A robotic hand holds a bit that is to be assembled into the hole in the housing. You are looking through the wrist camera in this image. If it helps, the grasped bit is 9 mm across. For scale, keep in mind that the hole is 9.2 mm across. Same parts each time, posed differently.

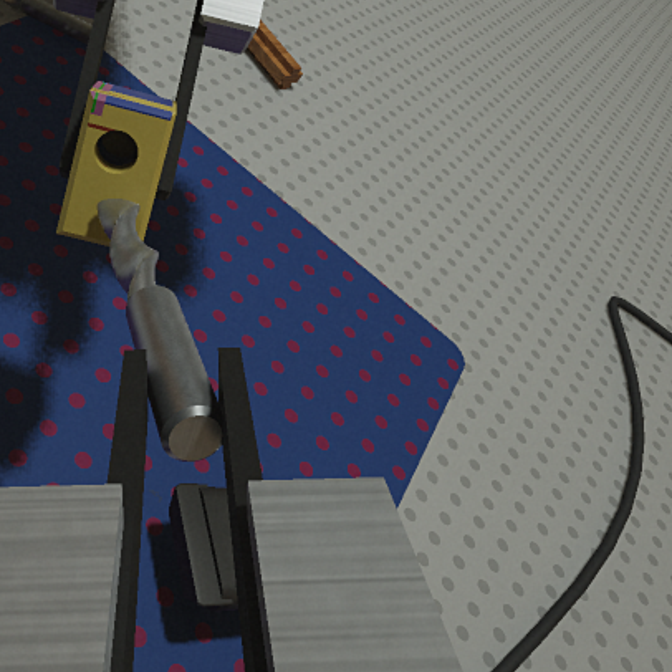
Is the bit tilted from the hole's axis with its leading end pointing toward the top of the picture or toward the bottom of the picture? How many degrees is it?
up, 9°

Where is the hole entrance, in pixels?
(116, 152)

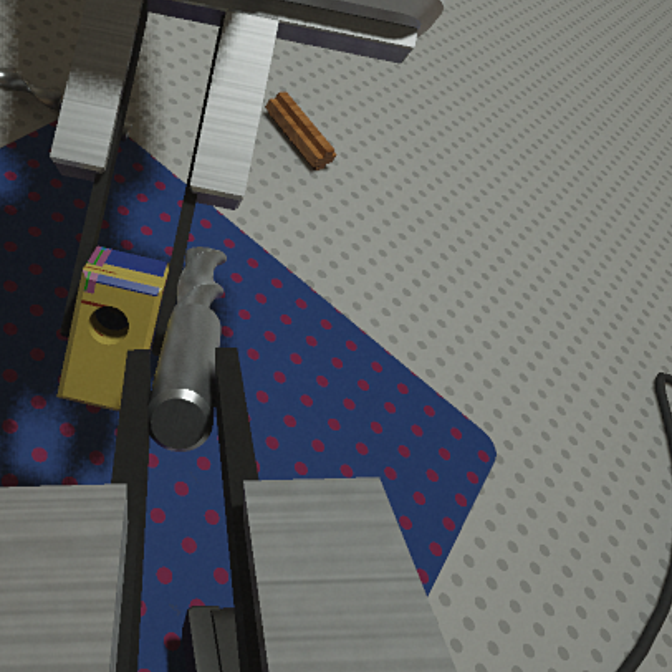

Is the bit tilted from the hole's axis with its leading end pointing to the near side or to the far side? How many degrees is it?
0°

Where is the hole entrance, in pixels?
(108, 325)

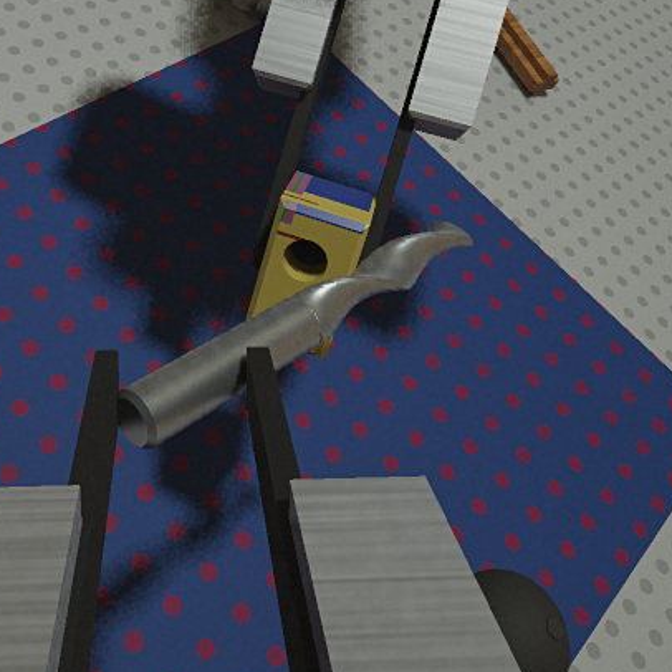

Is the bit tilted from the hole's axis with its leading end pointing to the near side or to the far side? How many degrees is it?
near side, 11°

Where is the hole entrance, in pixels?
(304, 260)
